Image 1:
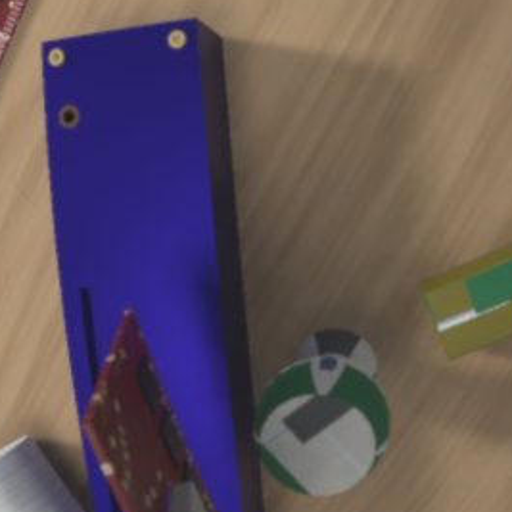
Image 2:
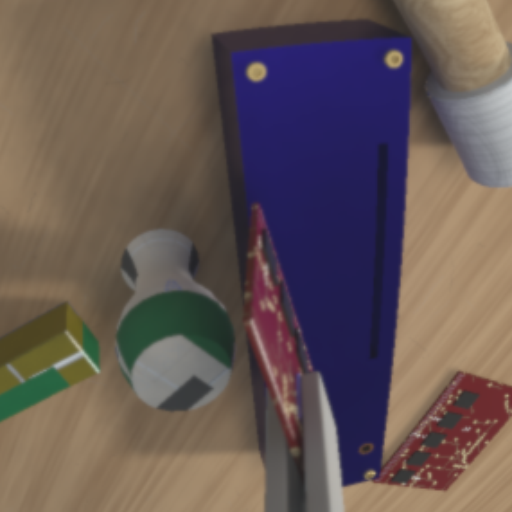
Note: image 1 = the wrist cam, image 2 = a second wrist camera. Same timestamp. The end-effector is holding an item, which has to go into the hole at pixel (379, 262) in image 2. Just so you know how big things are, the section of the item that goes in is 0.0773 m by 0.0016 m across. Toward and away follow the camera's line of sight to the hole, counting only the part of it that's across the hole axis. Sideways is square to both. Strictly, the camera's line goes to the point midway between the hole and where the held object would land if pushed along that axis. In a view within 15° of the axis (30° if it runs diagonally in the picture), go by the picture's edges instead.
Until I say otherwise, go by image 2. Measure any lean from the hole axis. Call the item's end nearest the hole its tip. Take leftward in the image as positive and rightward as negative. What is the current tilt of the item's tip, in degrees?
-10°
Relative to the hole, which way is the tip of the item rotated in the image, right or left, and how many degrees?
Right, 10 degrees
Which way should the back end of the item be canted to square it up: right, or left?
It should be canted right.
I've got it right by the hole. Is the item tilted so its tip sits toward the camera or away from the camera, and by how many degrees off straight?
Tip away from the camera, 12°
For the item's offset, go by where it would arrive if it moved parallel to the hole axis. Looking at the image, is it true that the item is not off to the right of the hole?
Yes
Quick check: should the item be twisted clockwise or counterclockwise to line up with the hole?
clockwise
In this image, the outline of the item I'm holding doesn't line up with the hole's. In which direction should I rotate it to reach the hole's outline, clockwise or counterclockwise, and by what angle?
Clockwise, 12°.
